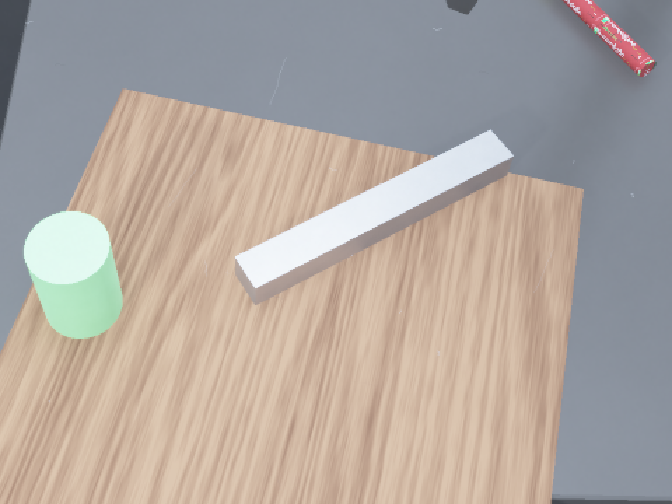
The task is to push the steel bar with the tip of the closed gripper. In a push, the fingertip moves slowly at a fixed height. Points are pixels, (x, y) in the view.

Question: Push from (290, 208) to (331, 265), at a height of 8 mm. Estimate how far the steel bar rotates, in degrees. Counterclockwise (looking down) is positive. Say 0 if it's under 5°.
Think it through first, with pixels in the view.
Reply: In the view, it goes mostly down.
The center of mass is at (377, 214).
The push's line passes left of the center of mass.
Pushing down, left of the center of mass, turns it counterclockwise.
Answer: 21
